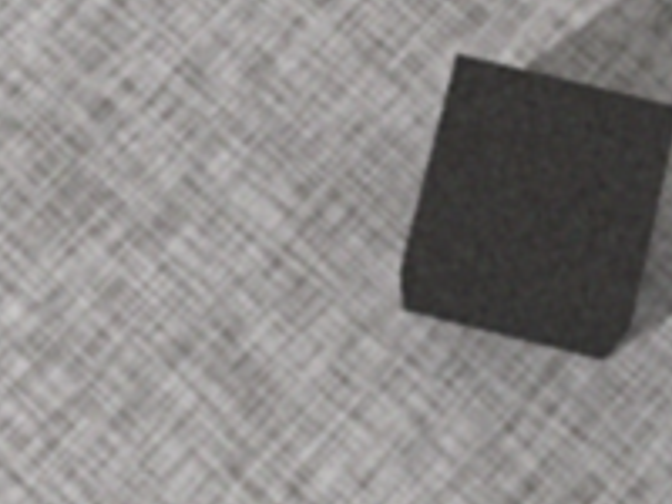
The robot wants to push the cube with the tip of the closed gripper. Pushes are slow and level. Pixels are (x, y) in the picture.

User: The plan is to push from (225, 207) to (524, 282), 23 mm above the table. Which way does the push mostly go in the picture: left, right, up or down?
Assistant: right

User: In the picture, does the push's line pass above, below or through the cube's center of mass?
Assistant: Below it

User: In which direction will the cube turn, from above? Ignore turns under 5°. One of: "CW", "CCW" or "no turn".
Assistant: CCW
